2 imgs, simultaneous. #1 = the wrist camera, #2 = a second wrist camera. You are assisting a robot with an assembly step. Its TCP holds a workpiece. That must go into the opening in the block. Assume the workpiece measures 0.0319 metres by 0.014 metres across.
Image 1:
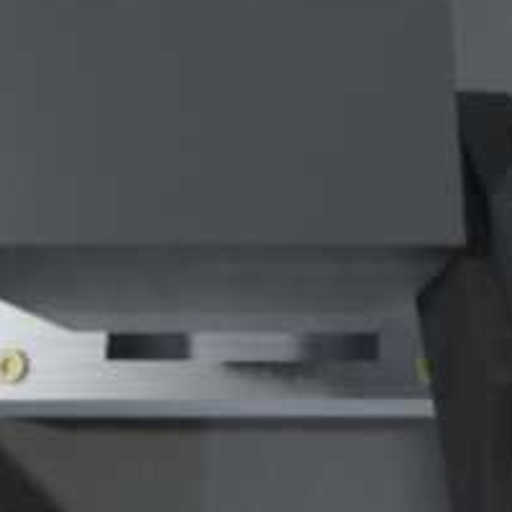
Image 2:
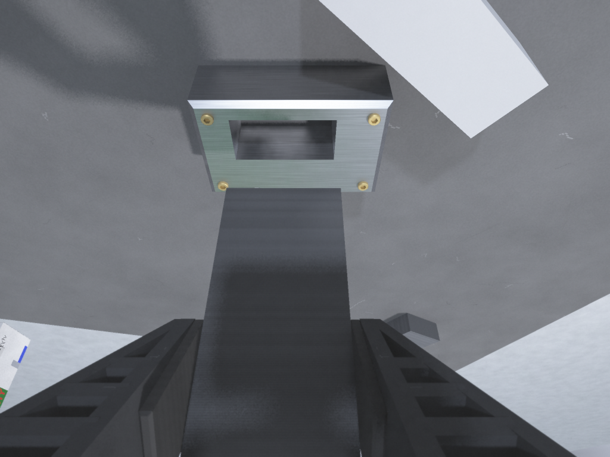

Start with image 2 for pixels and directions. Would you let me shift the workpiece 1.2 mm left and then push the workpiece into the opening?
Yes. It's already straight, so go ahead.
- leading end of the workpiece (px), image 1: [224, 262]
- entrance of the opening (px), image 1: [242, 289]
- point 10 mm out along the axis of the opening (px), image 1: [240, 281]
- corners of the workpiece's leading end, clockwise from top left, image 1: [82, 195], [369, 195], [374, 332], [71, 332]
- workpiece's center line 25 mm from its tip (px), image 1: [212, 228]
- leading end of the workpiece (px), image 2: [284, 204]
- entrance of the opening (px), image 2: [283, 140]
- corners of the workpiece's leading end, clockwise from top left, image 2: [226, 187], [340, 187], [337, 219], [233, 219]
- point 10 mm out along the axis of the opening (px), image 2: [282, 161]
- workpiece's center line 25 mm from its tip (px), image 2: [281, 278]
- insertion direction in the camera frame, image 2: [0.00, -0.79, 0.61]
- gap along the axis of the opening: 28.3 mm
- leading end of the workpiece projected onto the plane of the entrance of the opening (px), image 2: [287, 141]
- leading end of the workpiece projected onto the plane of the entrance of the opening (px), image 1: [233, 288]
